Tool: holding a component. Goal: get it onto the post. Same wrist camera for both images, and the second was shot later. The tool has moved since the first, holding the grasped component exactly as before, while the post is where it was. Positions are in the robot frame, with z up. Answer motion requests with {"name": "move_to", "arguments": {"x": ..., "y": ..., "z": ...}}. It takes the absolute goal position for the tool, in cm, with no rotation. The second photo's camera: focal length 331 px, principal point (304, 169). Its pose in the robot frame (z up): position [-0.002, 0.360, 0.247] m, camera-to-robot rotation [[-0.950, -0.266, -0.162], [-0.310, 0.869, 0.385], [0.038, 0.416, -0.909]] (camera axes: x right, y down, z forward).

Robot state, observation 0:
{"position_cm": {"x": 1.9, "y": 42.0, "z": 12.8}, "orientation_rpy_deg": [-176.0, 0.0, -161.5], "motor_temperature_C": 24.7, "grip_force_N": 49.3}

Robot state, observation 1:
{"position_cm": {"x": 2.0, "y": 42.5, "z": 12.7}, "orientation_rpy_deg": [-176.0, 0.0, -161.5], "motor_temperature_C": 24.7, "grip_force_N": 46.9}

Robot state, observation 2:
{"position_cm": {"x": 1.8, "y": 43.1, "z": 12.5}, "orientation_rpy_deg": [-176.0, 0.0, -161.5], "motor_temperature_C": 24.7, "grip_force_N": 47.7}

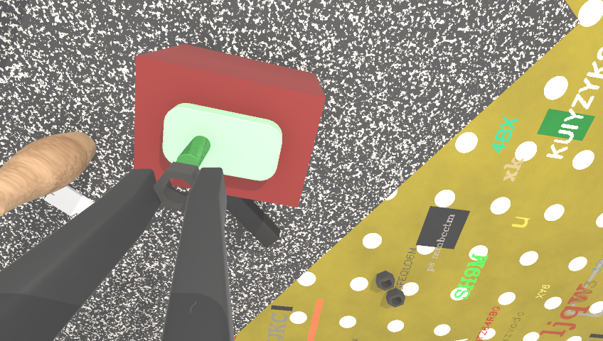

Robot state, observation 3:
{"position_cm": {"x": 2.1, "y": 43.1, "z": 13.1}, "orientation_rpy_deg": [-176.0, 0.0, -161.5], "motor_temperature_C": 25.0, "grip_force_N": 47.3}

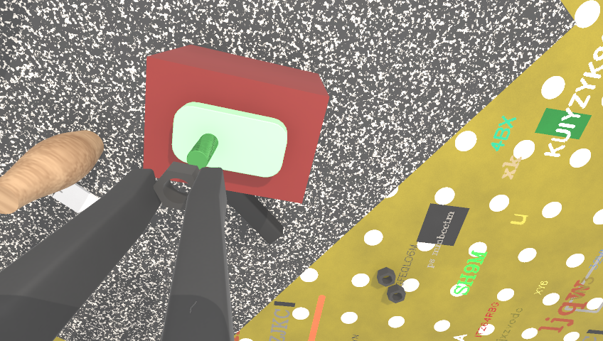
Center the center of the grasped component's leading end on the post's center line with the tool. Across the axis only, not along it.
{"name": "move_to", "arguments": {"x": 2.1, "y": 43.1, "z": 13.1}}
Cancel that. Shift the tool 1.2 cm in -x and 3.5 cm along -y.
{"name": "move_to", "arguments": {"x": 0.9, "y": 39.6, "z": 13.1}}
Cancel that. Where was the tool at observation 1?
{"x": 2.0, "y": 42.5, "z": 12.7}
